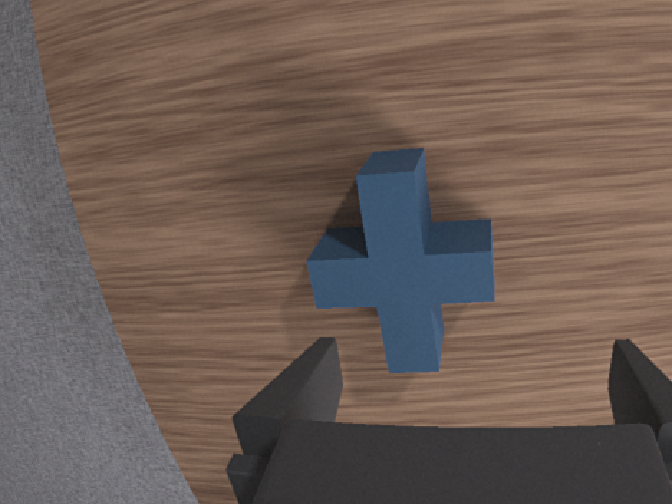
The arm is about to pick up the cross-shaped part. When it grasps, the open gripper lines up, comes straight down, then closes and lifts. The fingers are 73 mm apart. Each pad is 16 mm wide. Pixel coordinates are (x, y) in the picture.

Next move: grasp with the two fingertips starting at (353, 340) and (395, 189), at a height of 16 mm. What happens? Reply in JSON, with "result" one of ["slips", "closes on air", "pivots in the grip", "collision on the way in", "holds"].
{"result": "collision on the way in"}
